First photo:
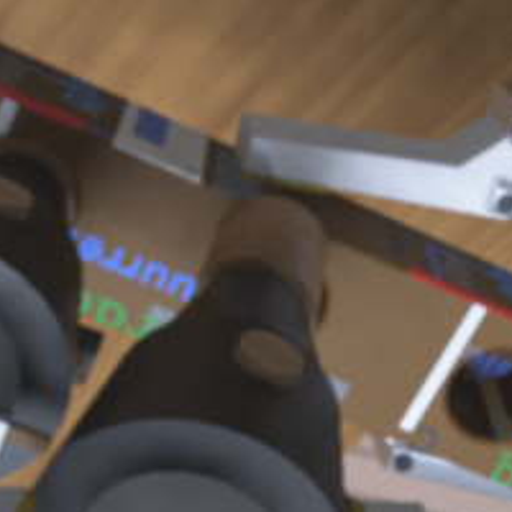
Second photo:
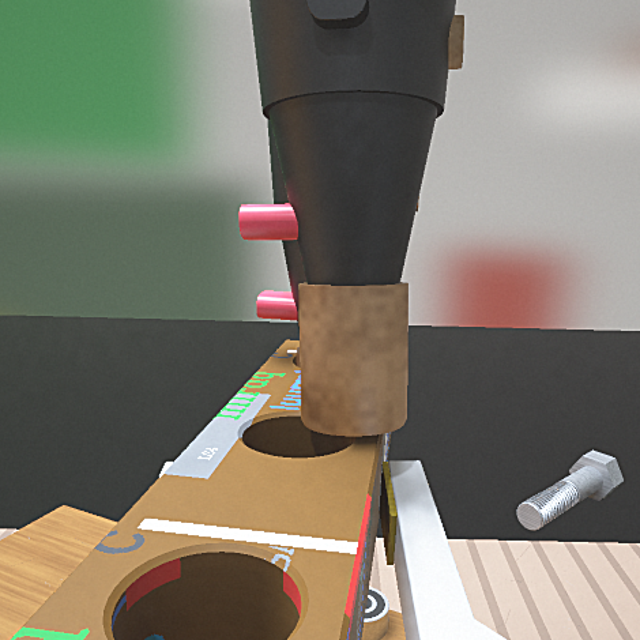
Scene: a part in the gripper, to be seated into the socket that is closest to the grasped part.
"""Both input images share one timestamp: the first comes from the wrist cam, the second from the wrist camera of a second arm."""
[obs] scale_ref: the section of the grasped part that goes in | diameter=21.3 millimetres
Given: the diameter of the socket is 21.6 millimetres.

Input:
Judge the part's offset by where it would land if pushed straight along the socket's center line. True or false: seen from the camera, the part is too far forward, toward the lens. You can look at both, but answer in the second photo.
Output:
False
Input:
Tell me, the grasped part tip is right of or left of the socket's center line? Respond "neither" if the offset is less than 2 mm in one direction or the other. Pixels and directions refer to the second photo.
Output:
Right
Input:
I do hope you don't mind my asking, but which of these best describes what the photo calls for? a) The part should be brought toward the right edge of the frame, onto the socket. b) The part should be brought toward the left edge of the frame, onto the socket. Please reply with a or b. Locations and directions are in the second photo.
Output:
b
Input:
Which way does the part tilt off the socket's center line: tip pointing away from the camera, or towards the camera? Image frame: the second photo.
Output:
Towards
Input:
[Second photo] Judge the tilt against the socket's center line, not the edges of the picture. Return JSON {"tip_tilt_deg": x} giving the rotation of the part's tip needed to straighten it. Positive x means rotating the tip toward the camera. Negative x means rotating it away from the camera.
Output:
{"tip_tilt_deg": -6}
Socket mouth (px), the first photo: (271, 300)
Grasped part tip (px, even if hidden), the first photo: (271, 247)
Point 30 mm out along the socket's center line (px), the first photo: (272, 378)
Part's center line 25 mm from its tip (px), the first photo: (254, 308)
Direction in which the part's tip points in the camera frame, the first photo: [0.11, -0.47, 0.88]
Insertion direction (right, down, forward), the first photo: [-0.01, -0.46, 0.89]
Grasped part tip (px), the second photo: (353, 421)
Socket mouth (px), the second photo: (297, 432)
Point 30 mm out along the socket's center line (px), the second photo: (301, 280)
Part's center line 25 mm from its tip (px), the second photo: (353, 297)
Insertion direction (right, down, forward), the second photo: [-0.04, 0.96, 0.28]
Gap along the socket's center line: 1.4 mm
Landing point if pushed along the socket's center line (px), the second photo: (353, 427)
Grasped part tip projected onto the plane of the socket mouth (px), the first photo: (271, 244)
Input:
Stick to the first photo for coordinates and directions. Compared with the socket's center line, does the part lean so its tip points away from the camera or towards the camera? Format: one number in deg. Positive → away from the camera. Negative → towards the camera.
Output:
-1
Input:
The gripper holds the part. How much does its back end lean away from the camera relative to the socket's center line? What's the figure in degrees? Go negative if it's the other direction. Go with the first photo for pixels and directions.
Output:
1
